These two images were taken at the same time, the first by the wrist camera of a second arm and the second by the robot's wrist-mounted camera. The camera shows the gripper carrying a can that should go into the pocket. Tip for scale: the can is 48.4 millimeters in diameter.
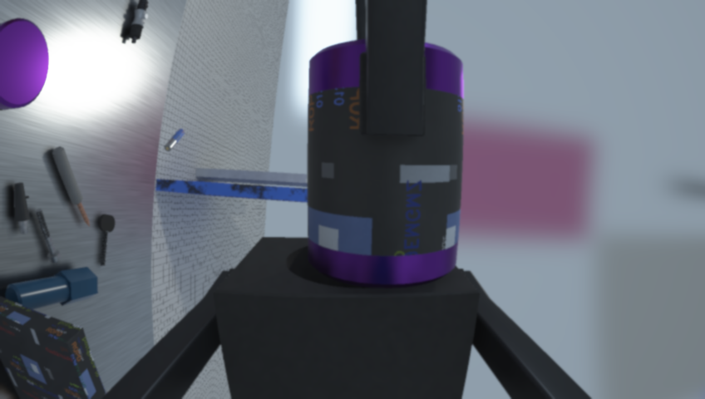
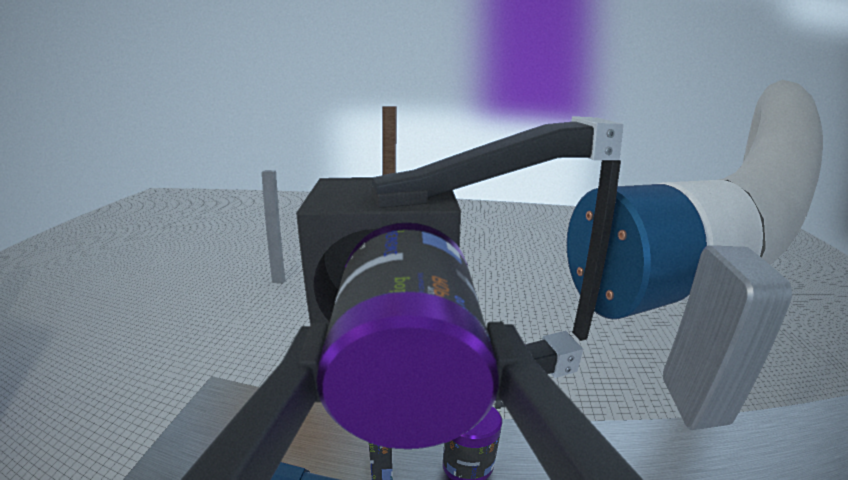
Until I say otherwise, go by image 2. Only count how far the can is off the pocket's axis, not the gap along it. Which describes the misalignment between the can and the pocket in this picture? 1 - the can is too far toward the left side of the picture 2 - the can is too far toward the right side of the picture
2
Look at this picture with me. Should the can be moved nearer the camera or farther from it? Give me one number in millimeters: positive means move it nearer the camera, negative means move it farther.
-7.3 mm
